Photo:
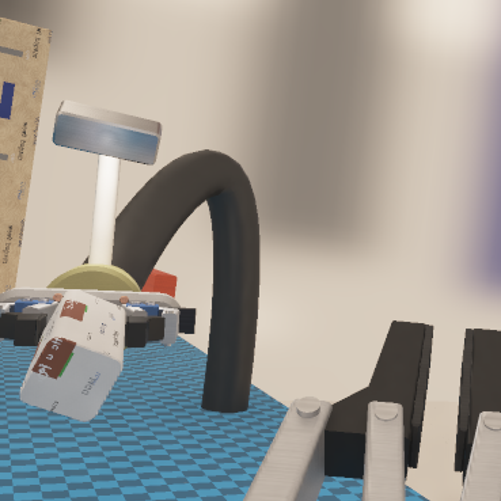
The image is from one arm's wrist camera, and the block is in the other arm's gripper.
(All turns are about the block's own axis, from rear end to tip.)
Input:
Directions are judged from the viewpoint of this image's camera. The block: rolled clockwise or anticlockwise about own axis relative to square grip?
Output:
clockwise
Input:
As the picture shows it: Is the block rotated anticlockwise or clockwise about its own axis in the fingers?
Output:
clockwise
